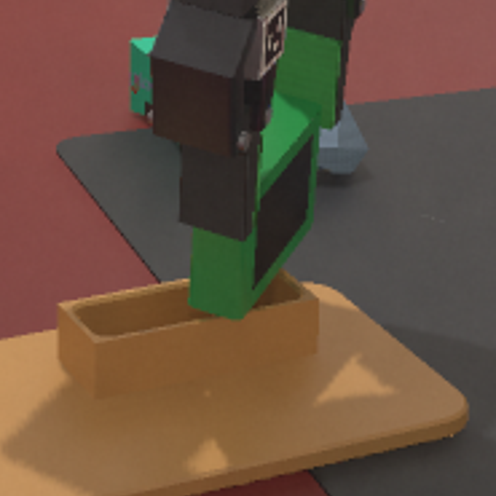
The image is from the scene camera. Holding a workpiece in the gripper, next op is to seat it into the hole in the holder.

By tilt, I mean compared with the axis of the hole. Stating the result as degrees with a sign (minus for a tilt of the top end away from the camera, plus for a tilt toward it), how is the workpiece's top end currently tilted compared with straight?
+6.5°
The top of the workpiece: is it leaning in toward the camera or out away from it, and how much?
In toward the camera, 6.5 degrees
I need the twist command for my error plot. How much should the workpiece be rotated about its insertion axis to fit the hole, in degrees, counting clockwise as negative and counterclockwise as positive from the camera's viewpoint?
-40.5°
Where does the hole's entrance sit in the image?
(188, 300)
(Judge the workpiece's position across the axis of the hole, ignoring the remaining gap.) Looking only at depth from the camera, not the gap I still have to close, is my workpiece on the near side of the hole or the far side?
It's on the far side.
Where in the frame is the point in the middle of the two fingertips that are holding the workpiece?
(263, 167)
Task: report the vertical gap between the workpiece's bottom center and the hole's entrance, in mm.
3.1 mm
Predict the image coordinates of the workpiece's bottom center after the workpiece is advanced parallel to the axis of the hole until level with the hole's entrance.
(252, 273)
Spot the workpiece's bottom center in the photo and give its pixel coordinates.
(252, 262)
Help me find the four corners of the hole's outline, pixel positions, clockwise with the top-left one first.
(69, 305), (271, 266), (306, 296), (99, 337)
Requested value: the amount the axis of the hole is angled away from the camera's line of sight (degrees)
63.9 degrees
